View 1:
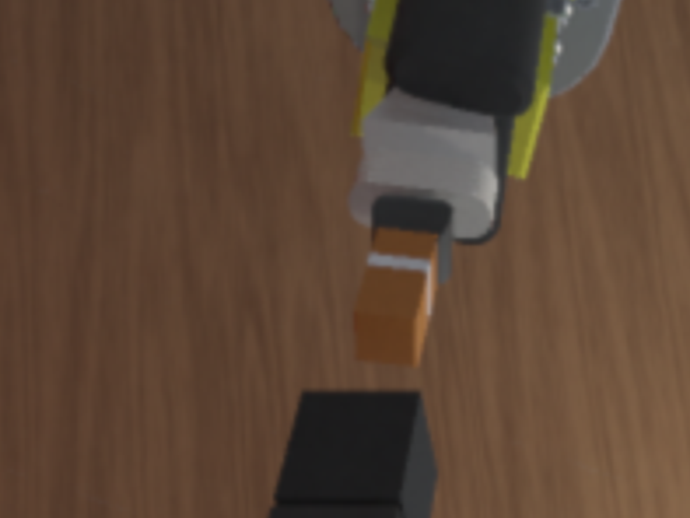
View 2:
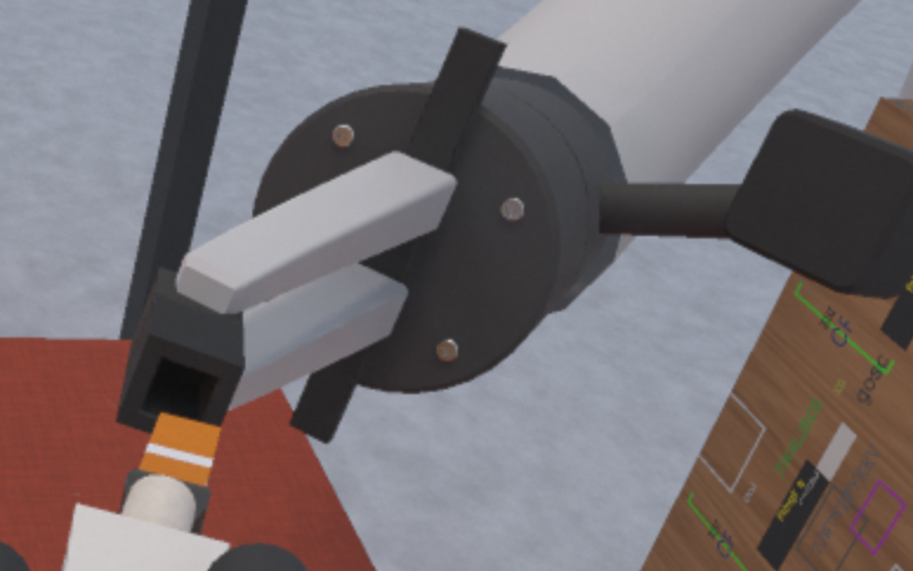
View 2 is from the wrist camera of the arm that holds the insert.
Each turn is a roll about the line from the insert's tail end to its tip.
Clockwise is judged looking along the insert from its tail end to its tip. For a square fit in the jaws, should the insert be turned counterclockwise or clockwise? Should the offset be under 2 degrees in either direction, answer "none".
counterclockwise
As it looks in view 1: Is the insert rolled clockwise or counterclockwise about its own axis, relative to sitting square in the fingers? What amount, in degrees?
counterclockwise, 10.2 degrees
